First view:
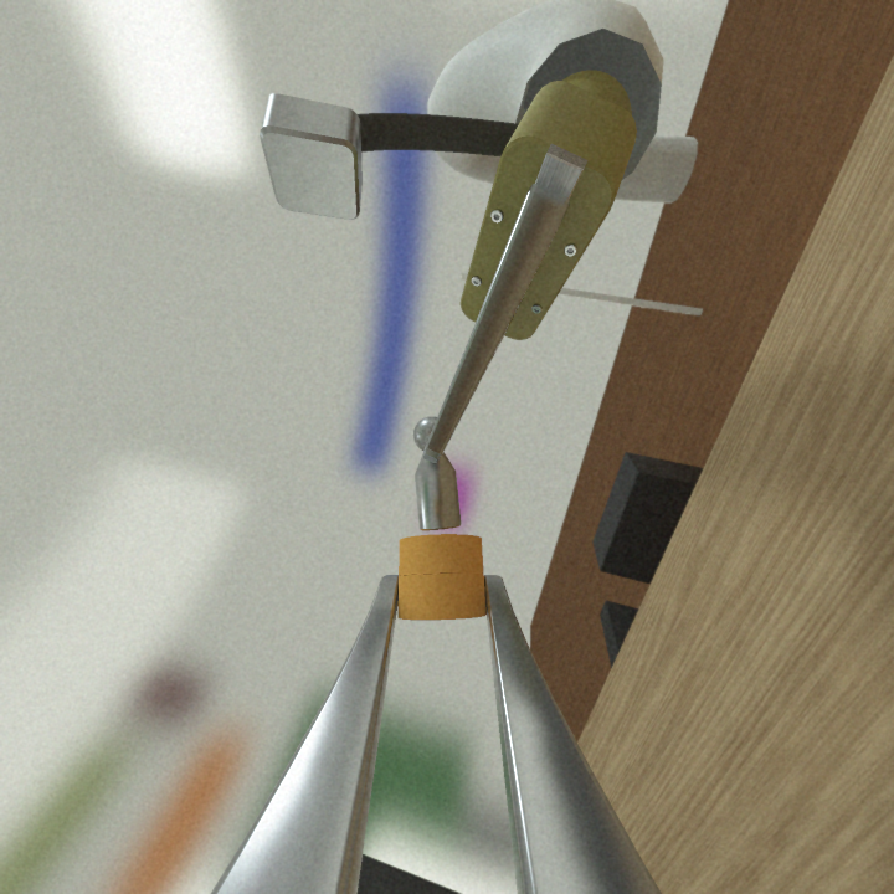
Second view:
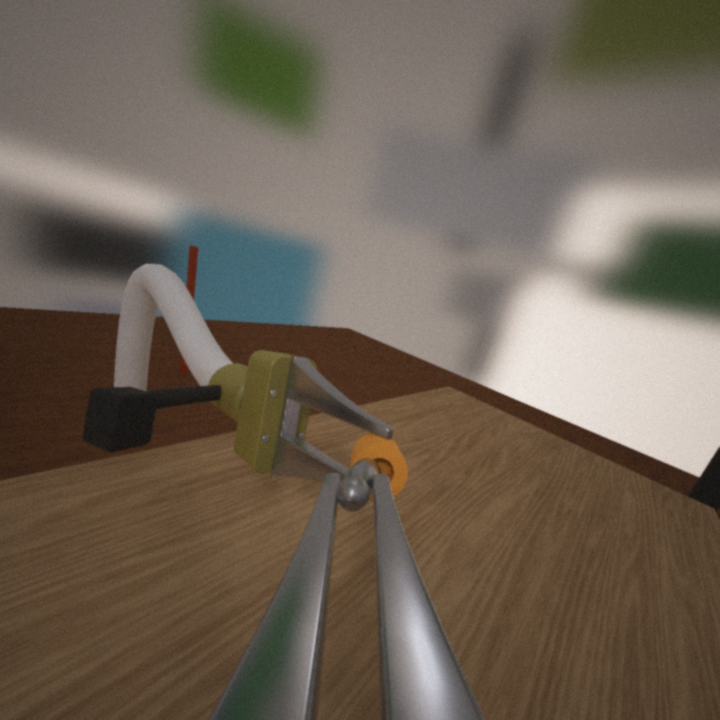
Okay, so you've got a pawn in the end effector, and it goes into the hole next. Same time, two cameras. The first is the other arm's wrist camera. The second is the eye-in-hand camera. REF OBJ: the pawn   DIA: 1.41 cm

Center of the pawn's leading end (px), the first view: [440, 527]
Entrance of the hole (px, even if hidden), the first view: [440, 539]
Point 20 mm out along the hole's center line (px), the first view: [439, 483]
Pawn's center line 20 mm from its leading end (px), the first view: [434, 467]
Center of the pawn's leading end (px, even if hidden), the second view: [367, 472]
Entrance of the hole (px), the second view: [379, 472]
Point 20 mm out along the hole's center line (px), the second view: [383, 489]
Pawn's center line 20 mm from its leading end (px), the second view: [358, 484]
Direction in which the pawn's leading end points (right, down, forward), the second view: [0.19, 0.12, 0.97]
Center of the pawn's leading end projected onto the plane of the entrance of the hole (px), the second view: [366, 470]
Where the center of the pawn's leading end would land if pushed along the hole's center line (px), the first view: [440, 537]
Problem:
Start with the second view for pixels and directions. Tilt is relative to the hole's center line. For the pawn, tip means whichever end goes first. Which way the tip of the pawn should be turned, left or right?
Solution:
It should be turned to the left.
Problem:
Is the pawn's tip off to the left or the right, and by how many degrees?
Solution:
The right, 11°
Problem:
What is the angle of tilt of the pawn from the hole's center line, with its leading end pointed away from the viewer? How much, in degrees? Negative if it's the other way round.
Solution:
+9
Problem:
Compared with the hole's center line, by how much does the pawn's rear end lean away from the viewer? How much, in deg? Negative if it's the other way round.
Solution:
-9
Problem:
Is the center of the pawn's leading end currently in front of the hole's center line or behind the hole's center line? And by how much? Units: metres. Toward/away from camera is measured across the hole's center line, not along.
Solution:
0.0021 m in front
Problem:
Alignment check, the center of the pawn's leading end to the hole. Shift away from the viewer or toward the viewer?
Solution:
Away
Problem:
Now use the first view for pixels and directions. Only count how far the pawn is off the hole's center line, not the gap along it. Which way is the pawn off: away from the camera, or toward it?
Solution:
toward
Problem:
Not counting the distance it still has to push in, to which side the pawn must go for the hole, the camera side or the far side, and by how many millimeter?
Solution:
To the far side, 6.4 mm.
